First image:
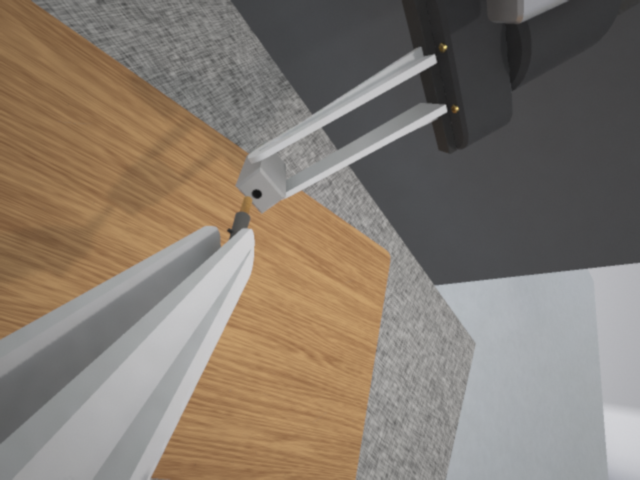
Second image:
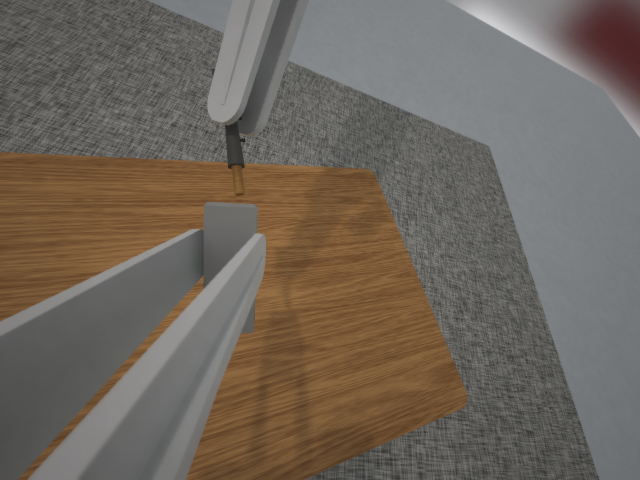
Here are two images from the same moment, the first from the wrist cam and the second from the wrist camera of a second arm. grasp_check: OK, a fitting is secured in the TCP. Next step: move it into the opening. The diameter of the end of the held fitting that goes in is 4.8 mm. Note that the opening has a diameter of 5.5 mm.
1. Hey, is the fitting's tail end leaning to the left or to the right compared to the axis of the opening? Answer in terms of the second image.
Left
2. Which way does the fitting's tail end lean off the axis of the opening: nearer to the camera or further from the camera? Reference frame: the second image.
Further
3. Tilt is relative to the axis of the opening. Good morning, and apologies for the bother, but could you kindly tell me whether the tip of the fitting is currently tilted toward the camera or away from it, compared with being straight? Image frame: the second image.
Toward
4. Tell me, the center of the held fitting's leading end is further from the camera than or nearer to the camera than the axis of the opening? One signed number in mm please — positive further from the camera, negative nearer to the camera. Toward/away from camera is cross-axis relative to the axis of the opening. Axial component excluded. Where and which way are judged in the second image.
+4
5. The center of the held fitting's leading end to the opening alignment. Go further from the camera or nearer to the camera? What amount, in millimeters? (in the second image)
Nearer, 4 mm
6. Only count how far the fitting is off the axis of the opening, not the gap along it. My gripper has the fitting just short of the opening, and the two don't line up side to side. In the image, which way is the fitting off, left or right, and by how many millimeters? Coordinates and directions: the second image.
Right, 2 mm
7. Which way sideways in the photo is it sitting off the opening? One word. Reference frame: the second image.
right
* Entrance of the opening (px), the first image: (256, 194)
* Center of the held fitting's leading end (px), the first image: (248, 199)
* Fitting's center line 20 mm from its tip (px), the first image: (240, 225)
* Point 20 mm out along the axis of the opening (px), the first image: (253, 210)
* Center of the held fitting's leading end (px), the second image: (239, 194)
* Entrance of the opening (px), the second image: (234, 203)
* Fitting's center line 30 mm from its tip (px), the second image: (232, 135)
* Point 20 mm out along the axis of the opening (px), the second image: (235, 159)
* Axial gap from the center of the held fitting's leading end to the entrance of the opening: 4 mm
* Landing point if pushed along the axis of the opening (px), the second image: (239, 203)
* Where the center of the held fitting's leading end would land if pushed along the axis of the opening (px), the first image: (249, 196)
